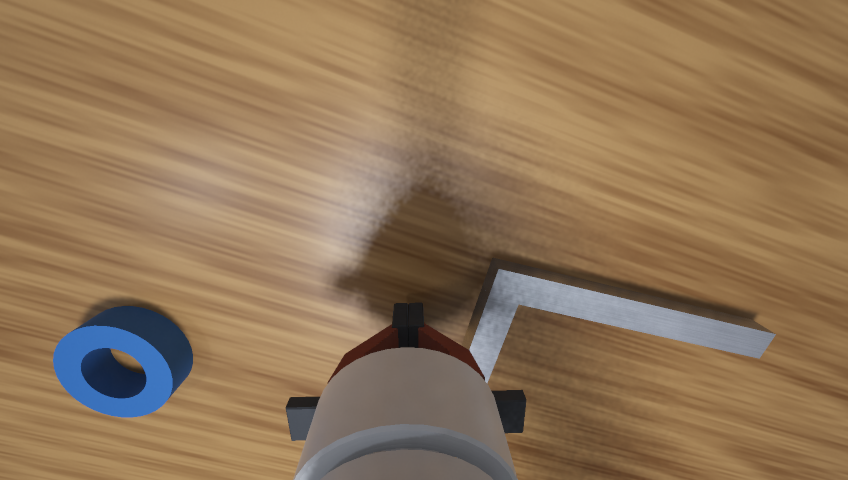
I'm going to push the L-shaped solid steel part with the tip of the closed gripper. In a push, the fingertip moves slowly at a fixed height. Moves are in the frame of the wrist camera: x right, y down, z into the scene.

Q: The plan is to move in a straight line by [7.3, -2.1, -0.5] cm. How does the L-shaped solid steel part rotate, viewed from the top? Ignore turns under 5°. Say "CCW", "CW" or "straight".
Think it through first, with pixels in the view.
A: The push goes from [409, 324] to [548, 286].
In the view, it goes mostly right.
The center of mass is at [582, 321].
The push's line passes above the center of mass.
Pushing right, above the center of mass, turns it clockwise.
Answer: CW

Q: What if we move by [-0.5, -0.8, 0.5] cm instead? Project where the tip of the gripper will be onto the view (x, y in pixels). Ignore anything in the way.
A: [400, 307]
